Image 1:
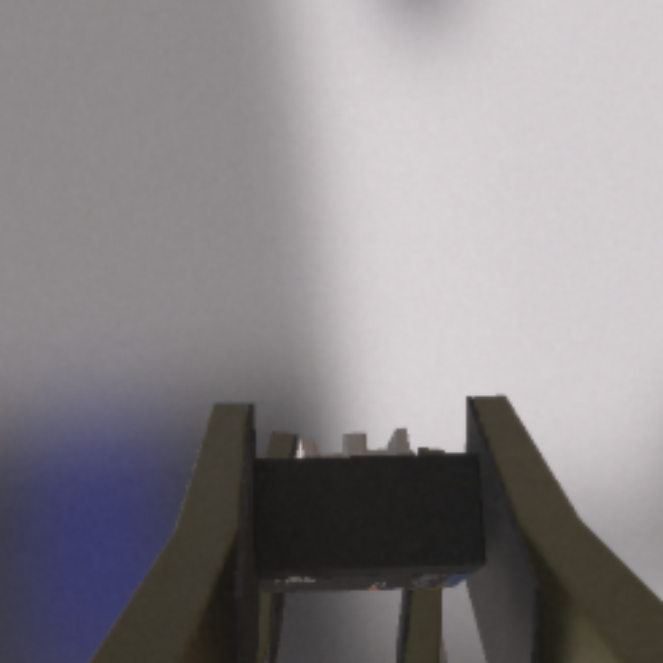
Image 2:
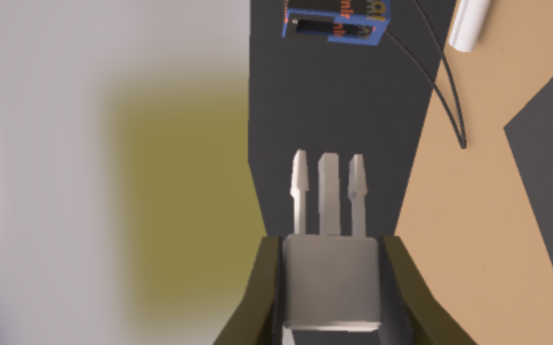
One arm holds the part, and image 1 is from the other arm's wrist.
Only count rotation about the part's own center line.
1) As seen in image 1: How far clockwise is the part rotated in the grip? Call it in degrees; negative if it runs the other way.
-11
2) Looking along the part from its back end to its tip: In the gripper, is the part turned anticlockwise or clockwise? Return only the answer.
Clockwise
